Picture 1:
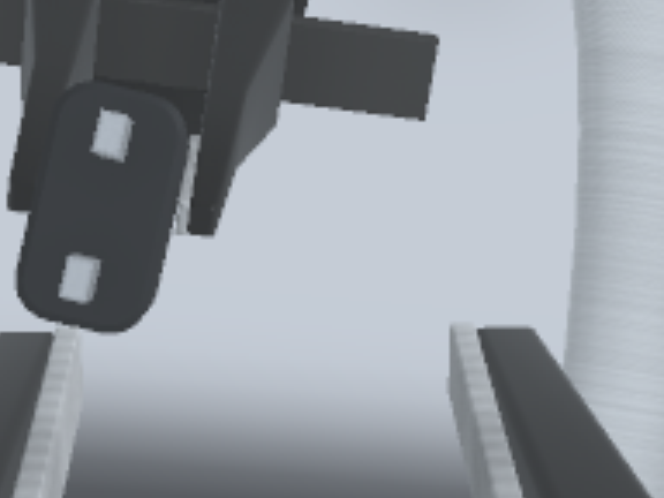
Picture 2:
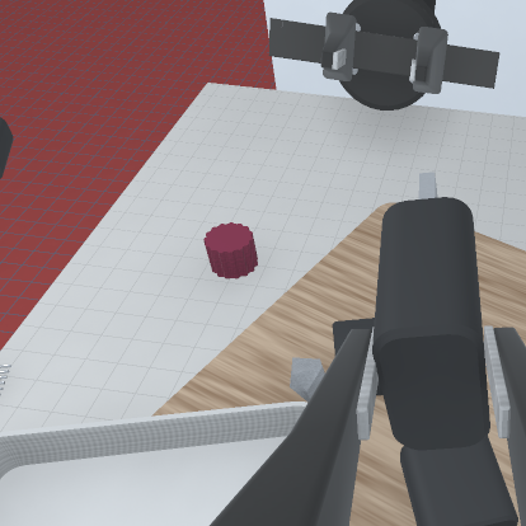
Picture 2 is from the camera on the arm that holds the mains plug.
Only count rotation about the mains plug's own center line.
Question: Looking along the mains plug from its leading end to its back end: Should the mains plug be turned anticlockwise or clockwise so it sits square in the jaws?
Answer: Anticlockwise
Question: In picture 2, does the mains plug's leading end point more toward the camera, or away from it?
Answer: Away
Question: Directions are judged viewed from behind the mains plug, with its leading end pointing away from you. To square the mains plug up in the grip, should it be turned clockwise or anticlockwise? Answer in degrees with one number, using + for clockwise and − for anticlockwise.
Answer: +6
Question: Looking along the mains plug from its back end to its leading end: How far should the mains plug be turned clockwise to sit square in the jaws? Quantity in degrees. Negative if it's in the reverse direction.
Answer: +6
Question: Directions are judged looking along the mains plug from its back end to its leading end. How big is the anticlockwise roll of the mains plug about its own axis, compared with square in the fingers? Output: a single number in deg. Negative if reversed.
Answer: +6
